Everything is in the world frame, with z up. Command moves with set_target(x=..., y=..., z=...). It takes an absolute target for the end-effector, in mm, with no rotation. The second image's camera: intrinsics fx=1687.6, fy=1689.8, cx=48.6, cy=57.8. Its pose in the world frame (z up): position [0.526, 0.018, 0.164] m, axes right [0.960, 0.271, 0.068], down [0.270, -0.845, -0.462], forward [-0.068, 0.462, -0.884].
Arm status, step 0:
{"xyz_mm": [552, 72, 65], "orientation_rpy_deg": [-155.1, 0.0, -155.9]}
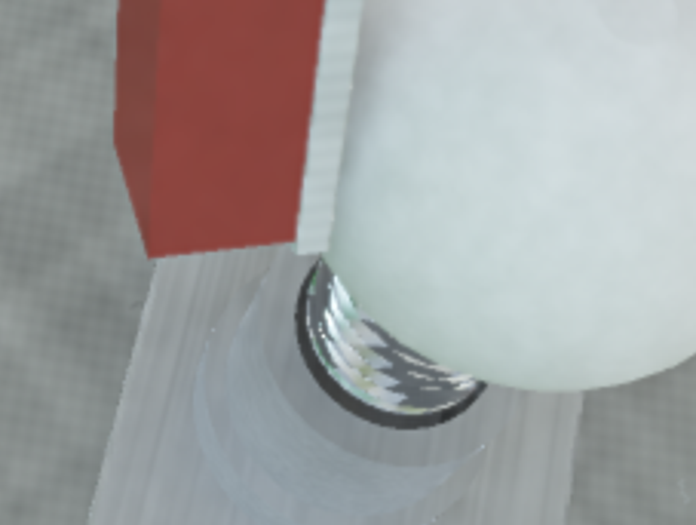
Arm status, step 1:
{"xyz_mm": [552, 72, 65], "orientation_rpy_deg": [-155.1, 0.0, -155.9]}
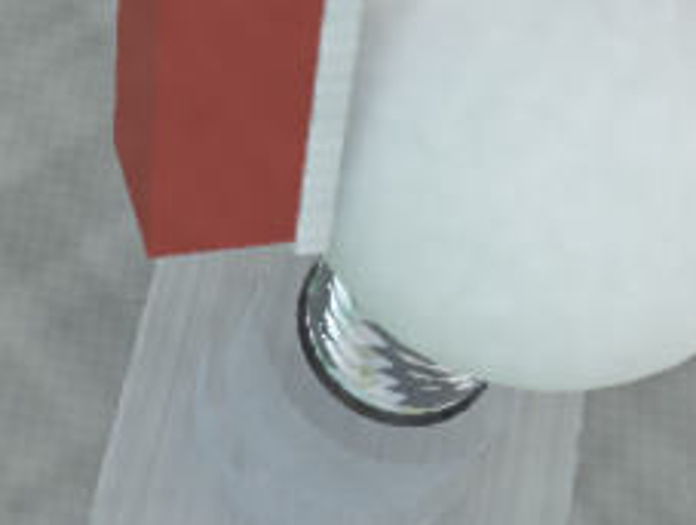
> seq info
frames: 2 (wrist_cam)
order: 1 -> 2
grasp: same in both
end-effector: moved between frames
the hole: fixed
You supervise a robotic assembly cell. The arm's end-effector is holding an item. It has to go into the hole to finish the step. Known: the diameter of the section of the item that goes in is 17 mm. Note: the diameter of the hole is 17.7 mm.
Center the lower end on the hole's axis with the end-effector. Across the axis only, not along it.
set_target(x=552, y=72, z=65)
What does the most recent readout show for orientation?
[-155.1, 0.0, -155.9]
